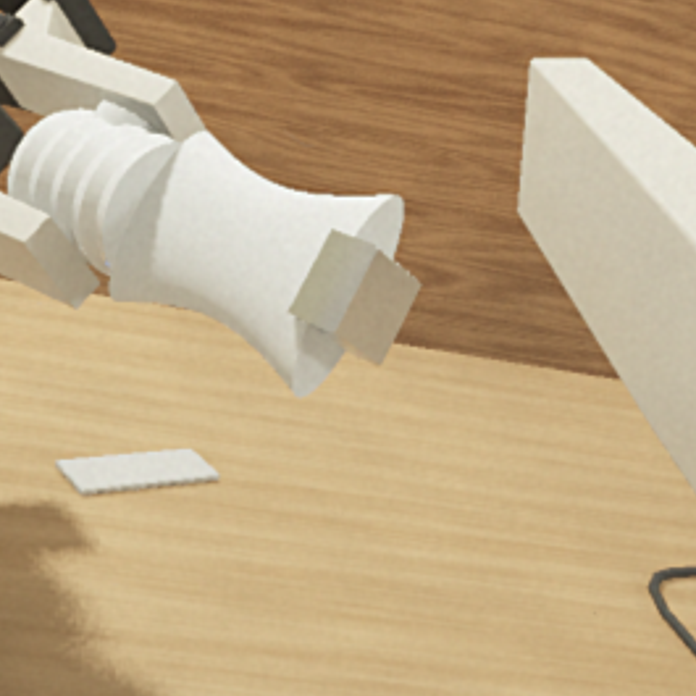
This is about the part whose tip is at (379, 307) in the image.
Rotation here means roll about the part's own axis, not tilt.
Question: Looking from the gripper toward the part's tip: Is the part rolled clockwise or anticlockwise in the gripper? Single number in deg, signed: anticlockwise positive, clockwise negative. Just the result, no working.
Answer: -17
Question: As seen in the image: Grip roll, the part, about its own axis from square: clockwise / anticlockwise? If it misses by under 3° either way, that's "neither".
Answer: anticlockwise
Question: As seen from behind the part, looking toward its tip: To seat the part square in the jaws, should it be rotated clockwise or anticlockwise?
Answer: anticlockwise
